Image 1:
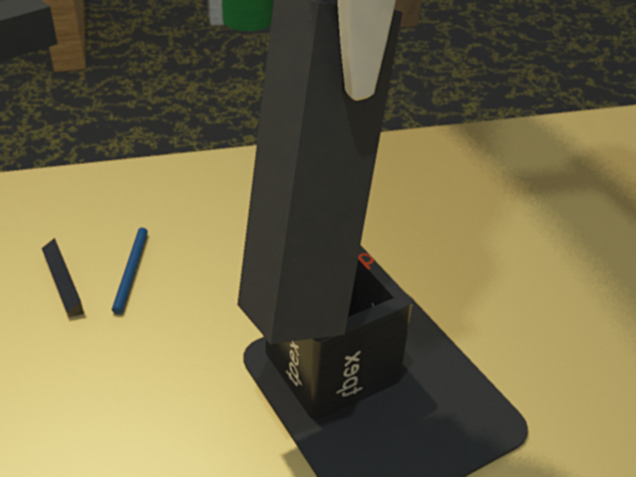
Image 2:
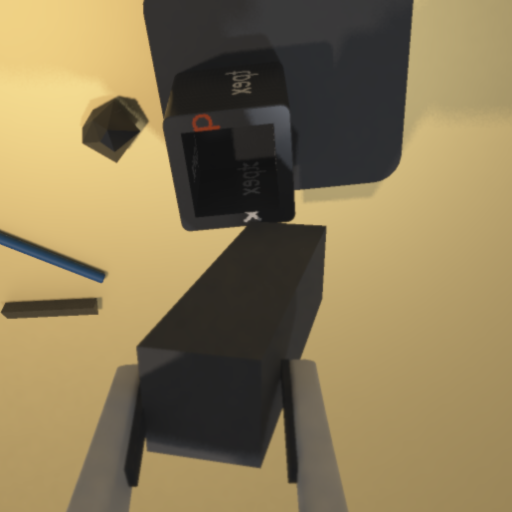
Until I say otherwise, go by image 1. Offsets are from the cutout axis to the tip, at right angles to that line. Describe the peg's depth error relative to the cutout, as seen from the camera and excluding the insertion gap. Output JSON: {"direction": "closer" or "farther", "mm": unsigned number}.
{"direction": "closer", "mm": 31}

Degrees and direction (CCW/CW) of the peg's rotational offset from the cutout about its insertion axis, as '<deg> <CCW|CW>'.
4 CW

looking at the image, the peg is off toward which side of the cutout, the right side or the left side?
the left side

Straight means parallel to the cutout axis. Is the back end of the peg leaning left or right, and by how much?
Right, 6°

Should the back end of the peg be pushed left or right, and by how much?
Left, 6°

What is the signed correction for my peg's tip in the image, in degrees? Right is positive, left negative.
6°

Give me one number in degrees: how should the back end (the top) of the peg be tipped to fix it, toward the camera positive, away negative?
+19°
